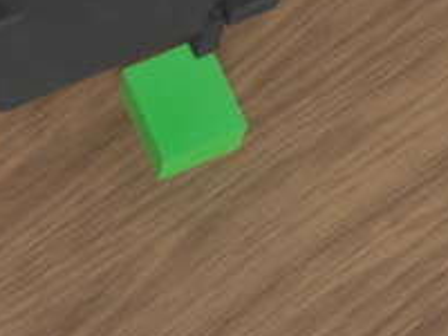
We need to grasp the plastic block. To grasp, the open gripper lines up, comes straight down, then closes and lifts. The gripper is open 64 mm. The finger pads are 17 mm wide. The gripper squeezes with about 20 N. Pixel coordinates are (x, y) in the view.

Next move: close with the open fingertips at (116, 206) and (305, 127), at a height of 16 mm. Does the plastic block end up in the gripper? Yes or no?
Yes
